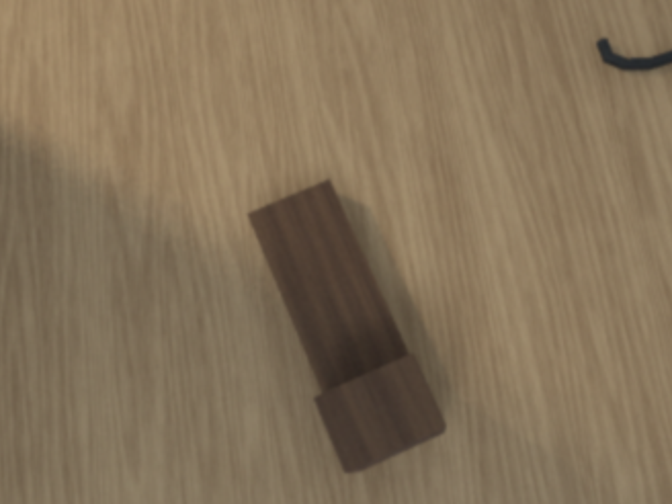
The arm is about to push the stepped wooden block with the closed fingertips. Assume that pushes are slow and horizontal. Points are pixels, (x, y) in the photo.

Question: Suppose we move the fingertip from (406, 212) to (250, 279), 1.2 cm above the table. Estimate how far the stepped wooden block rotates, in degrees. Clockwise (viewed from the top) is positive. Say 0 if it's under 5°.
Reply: -42
